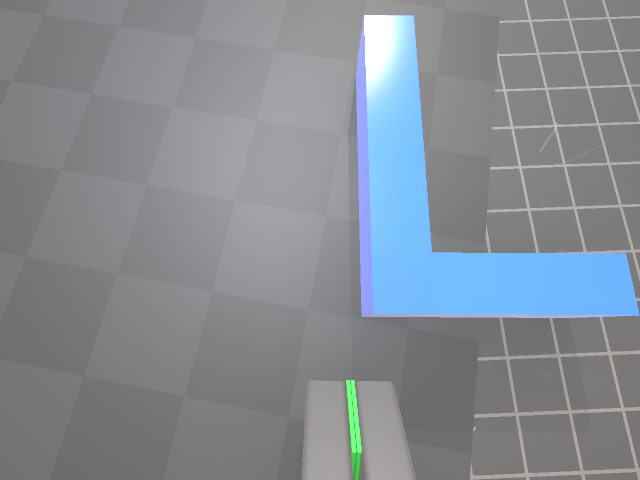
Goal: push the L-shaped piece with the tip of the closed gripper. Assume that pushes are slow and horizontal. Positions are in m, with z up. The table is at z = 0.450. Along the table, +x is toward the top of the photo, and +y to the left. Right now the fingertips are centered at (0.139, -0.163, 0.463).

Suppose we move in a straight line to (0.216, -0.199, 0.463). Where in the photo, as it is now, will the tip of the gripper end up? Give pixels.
(435, 193)

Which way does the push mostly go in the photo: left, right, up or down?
up

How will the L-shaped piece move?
It slides along with almost no turn.
